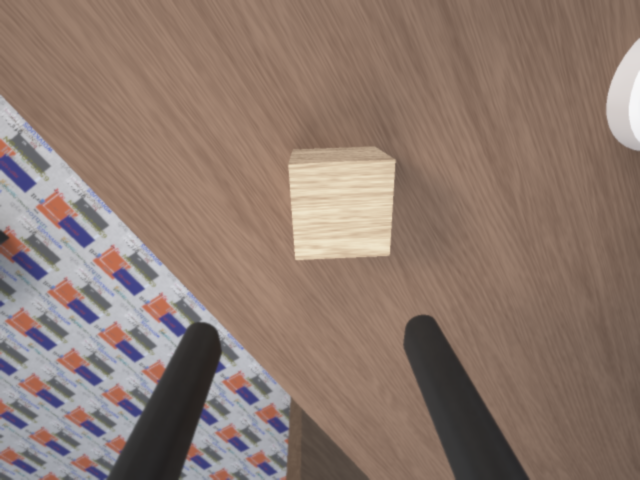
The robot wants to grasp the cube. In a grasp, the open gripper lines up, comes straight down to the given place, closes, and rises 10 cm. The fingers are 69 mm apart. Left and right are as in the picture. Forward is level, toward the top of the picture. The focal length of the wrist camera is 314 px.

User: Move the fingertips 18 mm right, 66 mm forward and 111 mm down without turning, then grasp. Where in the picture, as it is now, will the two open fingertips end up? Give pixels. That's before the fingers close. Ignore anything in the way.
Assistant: (281, 130) and (392, 128)

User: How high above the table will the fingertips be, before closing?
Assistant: 27 mm

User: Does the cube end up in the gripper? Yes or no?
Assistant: No
